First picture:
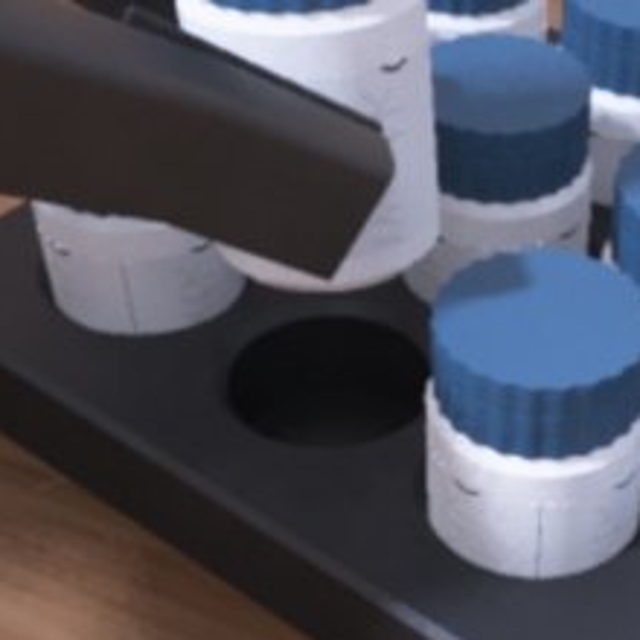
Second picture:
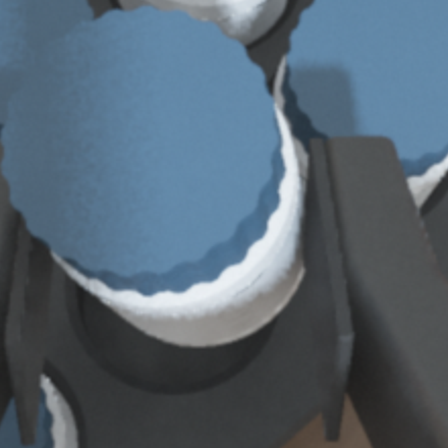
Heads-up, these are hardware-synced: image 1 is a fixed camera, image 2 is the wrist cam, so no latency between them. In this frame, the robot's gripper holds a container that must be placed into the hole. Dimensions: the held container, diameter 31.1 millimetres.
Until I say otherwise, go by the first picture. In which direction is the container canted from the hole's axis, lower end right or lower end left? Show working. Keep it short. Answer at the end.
Lower end at (330, 245)
30 mm back along its center line: (305, 25)
If it were straight, that would be at (313, 41)
The difference has a component of 6.3 px left
At about 7.96 px/mm, that's 6.3 / 7.96 = 0.8 mm
Its back end leans asin(0.8 / 30) = 2° that way, so its lower end points right
So: right
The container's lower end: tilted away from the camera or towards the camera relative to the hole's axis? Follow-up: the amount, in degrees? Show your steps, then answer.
Lower end at (330, 245)
30 mm back along its center line: (305, 25)
If it were straight, that would be at (313, 41)
The difference has a component of 19.0 px away from the camera
At about 4.04 px/mm, that's 19.0 / 4.04 = 4.7 mm
Its back end leans asin(4.7 / 30) = 9° that way, so its lower end points towards the camera
So: towards, 9°
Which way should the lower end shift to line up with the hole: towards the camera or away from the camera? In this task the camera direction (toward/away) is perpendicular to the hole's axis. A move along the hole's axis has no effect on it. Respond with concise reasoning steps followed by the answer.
Lower end at (330, 245), hole at (329, 370)
Gap along the axis ≈ 25.6 mm
Pushed straight in, it lands at (341, 387)
Its miss has a component of 17.4 px towards the camera
Scale that way ≈ 4.2 px/mm
Offset = 17.4 / 4.2 = 4.1 mm
So: away
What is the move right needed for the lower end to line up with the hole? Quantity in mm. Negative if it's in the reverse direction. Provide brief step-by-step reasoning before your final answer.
Lower end at (330, 245), hole at (329, 370)
Gap along the axis ≈ 25.6 mm
Pushed straight in, it lands at (341, 387)
Its miss has a component of 10.8 px right
Scale that way ≈ 6.49 px/mm
Offset = 10.8 / 6.49 = 1.7 mm
So: -1.7
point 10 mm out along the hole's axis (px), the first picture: (324, 317)
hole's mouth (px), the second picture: (173, 284)
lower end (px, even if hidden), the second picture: (202, 239)
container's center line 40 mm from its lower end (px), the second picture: (151, 159)
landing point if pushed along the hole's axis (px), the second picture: (199, 276)
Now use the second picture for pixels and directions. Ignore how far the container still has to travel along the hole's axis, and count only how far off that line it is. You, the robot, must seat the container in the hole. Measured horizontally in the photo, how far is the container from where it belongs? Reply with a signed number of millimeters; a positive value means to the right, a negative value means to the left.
+4.3 mm
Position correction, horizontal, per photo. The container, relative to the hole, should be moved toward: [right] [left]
Left
